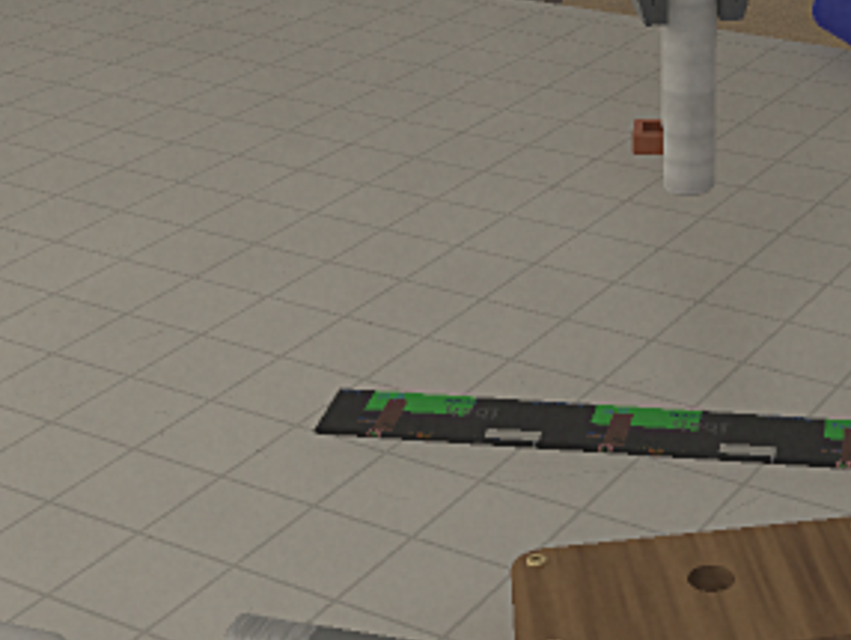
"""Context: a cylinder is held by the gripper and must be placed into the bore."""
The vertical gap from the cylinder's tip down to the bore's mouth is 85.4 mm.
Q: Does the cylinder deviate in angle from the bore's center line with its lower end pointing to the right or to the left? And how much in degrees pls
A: 0°

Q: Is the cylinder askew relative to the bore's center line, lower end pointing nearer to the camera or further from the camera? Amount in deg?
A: 0°
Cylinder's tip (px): (688, 187)
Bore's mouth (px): (711, 578)
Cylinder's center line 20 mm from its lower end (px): (689, 79)
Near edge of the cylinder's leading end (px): (688, 196)
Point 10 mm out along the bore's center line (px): (711, 537)
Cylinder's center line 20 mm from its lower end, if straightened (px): (689, 79)
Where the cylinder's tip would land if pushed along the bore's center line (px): (687, 582)
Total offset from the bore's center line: 4.9 mm
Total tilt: 0°
